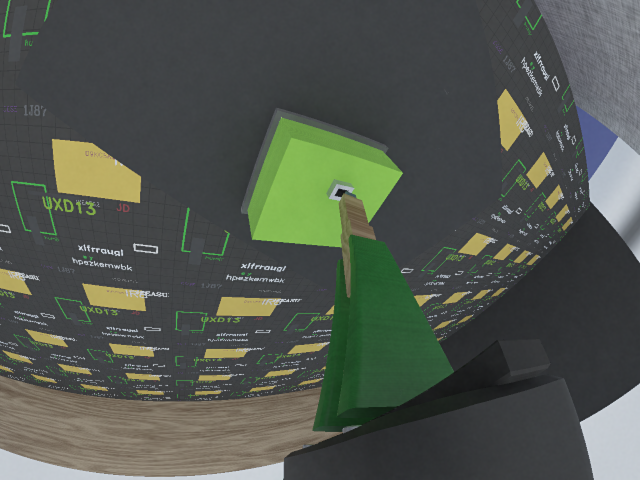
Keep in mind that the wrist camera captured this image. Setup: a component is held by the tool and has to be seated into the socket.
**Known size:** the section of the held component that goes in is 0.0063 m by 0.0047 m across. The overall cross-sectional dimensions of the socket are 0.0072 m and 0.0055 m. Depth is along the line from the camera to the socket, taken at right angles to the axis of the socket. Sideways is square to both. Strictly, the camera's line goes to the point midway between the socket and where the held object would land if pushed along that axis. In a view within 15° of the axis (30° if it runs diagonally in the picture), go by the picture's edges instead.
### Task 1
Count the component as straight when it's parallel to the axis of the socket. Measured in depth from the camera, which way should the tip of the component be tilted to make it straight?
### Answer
Toward the camera
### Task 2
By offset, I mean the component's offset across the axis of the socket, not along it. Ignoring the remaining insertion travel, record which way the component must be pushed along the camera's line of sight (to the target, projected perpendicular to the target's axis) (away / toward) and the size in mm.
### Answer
Away, 2 mm
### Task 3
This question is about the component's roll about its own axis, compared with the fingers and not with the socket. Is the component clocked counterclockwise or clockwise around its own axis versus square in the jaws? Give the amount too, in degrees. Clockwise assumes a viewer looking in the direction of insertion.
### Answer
Hard to tell from this view: somewhere between 29 degrees clockwise and 2 degrees counterclockwise. A closer look or another angle would help.
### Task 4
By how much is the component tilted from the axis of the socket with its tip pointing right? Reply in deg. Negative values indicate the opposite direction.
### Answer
10
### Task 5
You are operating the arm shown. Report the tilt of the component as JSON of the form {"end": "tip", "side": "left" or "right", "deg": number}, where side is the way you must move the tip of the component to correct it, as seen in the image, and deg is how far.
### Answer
{"end": "tip", "side": "left", "deg": 10}
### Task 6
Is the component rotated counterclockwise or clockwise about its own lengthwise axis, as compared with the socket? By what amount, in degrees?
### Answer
Can't tell exactly from this view: somewhere between 26 degrees clockwise and 5 degrees counterclockwise. A closer look or another angle would help.
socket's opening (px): [341, 193]
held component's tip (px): [349, 195]
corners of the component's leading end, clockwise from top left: [345, 190], [355, 194], [352, 200], [342, 197]
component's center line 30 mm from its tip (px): [355, 226]
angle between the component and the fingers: 0 degrees
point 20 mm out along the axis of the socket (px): [354, 215]
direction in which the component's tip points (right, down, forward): [-0.01, -0.63, 0.77]
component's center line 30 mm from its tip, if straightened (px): [370, 232]
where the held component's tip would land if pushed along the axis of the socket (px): [344, 188]
